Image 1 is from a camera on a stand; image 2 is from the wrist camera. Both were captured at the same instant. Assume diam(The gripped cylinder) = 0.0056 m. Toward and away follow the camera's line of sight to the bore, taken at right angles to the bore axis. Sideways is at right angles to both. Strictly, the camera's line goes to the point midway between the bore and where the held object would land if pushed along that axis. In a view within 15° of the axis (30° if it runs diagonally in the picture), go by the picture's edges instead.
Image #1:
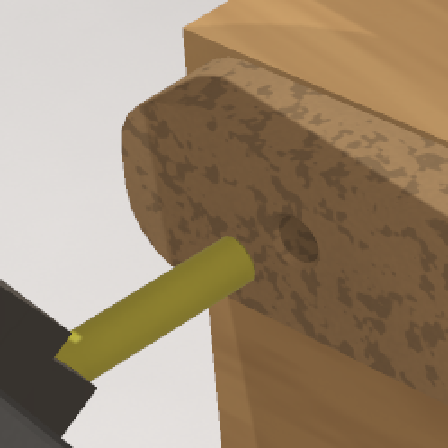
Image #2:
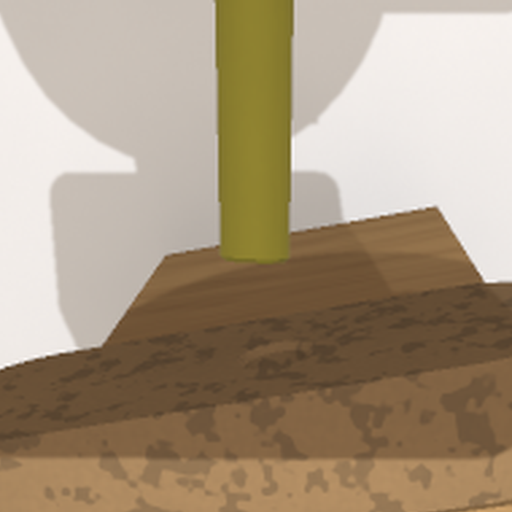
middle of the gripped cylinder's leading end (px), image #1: [241, 257]
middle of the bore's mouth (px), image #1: [294, 242]
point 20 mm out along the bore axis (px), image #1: [169, 330]
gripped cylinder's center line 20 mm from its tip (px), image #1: [88, 351]
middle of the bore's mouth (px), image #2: [275, 354]
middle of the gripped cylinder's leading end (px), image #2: [254, 260]
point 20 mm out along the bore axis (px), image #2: [225, 91]
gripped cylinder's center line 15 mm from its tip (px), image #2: [254, 34]
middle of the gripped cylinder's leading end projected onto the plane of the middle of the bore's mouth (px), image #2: [274, 364]
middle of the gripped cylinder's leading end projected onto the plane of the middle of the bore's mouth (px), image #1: [293, 221]

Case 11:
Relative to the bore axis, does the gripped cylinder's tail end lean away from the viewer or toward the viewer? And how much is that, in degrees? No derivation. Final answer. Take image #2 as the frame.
away, 6 degrees

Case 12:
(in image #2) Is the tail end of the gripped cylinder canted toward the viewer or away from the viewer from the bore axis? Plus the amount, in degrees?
away, 6 degrees

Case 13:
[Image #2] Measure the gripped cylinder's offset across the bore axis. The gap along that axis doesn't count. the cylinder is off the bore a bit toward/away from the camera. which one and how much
toward, 2.8 mm

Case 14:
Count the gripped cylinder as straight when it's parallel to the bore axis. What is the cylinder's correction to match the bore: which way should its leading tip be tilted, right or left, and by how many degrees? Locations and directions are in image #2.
Right, 12 degrees
